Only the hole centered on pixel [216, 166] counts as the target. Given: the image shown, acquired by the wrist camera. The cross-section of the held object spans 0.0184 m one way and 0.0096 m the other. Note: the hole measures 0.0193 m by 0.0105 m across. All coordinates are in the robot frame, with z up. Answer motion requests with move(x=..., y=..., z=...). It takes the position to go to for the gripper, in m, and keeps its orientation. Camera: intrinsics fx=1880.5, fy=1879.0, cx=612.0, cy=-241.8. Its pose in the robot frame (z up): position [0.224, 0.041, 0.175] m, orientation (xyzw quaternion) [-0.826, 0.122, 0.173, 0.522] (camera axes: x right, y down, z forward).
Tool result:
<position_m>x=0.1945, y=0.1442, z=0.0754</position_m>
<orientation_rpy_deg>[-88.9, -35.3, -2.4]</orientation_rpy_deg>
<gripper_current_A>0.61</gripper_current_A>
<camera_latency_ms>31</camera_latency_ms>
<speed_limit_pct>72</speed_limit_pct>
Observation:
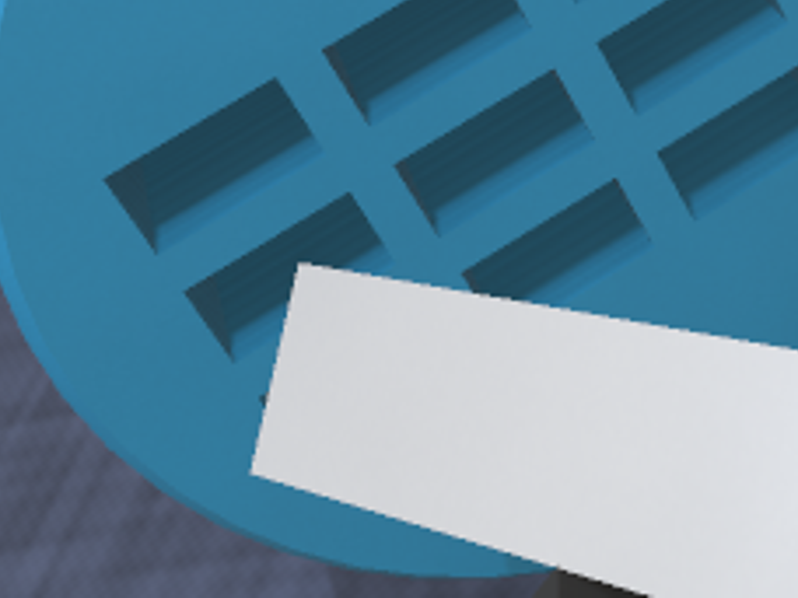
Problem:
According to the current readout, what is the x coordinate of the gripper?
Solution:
0.1945
